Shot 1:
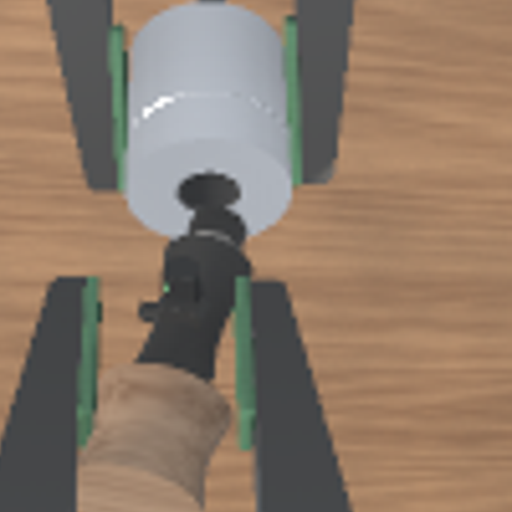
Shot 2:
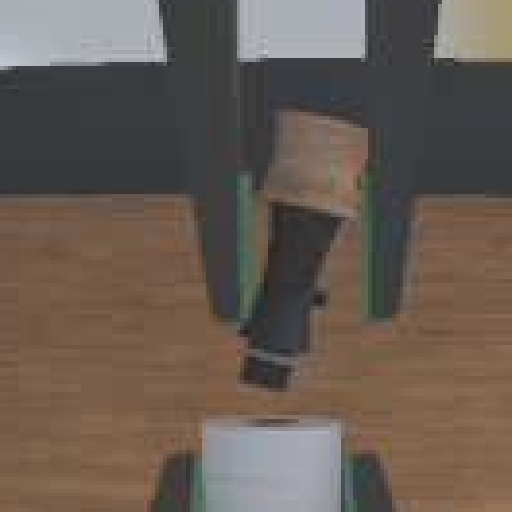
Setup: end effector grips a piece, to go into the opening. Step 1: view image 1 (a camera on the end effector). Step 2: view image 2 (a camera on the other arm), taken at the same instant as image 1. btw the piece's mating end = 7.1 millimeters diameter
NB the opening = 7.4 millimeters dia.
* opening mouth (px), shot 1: (208, 193)
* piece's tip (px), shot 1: (219, 224)
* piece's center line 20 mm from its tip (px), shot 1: (179, 356)
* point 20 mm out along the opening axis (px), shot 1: (209, 326)
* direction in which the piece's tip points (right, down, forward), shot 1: [0.26, -0.70, 0.67]
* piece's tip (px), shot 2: (263, 385)
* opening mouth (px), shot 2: (272, 422)
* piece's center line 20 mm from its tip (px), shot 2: (295, 253)
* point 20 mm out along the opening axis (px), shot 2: (272, 287)
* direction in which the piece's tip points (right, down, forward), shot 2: [-0.24, 0.97, 0.04]
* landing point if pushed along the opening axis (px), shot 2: (263, 422)
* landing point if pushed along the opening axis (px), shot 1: (219, 189)

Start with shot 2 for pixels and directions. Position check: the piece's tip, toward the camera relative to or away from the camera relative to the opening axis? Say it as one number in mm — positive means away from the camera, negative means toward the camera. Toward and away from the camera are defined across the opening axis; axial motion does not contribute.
-0.7

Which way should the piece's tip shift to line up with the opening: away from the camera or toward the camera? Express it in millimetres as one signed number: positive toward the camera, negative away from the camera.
-0.7

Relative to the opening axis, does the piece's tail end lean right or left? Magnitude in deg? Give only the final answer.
13.9 deg right

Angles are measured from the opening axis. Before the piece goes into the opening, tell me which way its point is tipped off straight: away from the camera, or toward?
Away

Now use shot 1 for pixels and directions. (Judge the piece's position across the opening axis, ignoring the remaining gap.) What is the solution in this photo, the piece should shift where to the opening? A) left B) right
A
